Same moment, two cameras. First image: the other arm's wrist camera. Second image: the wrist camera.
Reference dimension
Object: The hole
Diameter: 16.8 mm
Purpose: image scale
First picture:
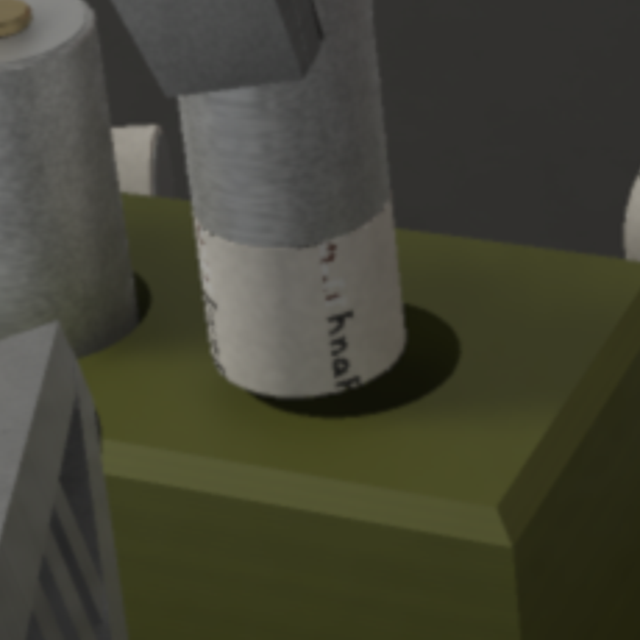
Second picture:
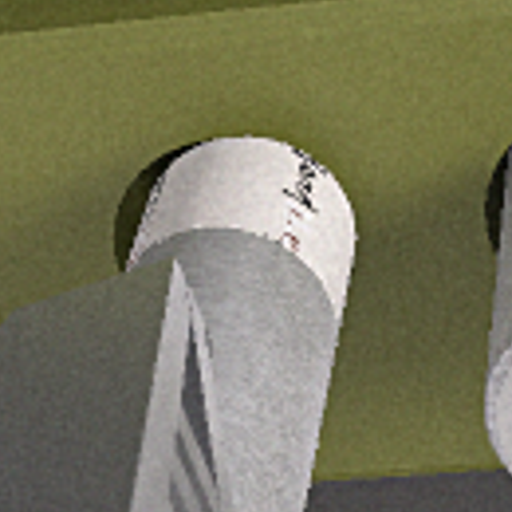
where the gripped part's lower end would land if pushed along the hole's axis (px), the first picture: (311, 369)
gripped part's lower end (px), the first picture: (309, 348)
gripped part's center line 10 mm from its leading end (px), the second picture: (231, 303)
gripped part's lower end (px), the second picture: (251, 227)

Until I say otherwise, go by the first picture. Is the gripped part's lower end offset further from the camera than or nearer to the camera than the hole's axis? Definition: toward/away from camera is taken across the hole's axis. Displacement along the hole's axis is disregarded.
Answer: nearer

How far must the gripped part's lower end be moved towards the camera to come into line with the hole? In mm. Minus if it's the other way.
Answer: -1.2
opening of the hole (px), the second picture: (233, 247)
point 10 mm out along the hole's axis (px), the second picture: (212, 322)
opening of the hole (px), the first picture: (348, 356)
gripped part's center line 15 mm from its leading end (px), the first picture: (288, 170)
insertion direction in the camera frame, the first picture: [0.13, 0.89, 0.44]
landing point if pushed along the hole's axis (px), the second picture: (254, 214)
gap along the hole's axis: 1.8 mm
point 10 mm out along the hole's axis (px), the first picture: (335, 240)
